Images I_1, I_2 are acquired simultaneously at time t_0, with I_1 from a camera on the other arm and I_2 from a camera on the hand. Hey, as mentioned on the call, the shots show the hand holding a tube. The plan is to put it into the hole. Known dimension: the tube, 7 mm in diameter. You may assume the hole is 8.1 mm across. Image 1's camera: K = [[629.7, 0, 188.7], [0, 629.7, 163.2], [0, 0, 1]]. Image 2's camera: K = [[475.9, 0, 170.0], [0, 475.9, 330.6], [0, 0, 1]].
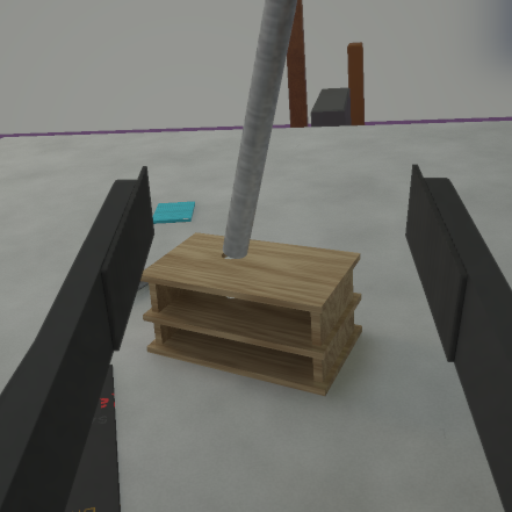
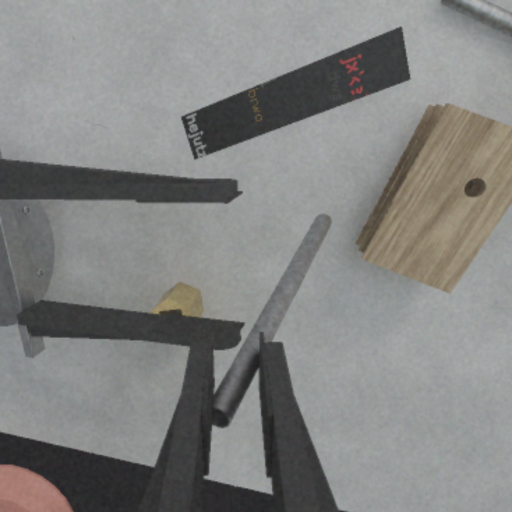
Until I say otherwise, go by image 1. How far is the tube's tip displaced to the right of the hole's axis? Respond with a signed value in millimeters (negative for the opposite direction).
1.1
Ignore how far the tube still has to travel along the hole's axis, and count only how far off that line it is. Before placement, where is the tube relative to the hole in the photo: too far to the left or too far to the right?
It's too far to the right.
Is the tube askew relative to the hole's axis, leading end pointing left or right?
Left
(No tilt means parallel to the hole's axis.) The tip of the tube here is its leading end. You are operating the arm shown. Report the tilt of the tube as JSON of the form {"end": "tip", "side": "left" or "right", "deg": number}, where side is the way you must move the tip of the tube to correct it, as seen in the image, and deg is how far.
{"end": "tip", "side": "right", "deg": 12}
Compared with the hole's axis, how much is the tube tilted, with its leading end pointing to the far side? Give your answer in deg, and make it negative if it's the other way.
16
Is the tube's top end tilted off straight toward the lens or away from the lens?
Toward the lens, 16 degrees.
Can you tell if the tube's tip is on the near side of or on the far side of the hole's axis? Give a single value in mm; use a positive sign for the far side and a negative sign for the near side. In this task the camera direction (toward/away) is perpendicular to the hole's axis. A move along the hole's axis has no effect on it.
-63.2
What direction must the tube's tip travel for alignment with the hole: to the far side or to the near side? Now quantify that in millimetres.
63.2 mm to the far side
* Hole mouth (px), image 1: [231, 254]
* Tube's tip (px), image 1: [235, 250]
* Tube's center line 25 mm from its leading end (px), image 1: [249, 174]
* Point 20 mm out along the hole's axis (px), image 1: [227, 205]
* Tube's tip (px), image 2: [323, 221]
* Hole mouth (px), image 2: [475, 188]
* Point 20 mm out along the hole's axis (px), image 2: [491, 194]
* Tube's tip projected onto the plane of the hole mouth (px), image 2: [320, 209]
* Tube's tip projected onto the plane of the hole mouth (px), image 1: [242, 342]
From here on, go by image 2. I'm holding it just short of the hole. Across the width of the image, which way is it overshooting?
To the left.
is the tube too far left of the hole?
yes
